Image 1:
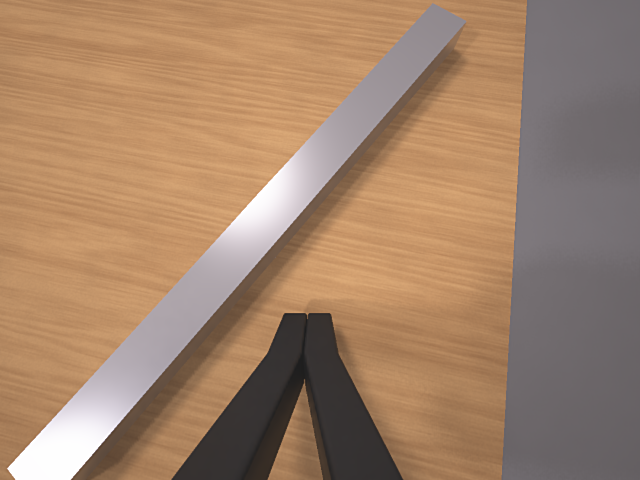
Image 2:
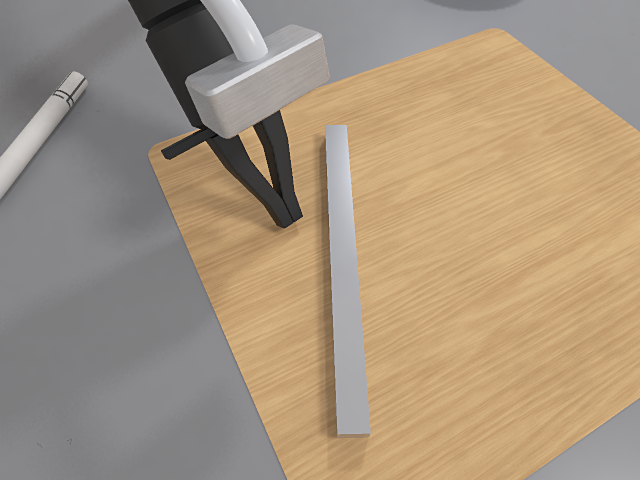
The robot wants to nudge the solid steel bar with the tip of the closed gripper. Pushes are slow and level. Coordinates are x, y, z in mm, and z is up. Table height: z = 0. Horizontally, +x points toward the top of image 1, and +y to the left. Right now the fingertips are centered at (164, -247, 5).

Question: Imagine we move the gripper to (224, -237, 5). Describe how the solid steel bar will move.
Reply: It slides along with almost no turn.

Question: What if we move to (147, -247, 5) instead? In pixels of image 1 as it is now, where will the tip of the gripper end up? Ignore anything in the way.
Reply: (307, 383)

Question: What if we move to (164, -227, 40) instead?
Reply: (213, 335)

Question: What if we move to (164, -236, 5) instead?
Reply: (276, 328)

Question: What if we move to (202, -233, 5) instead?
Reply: (273, 226)

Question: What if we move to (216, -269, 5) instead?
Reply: (364, 191)
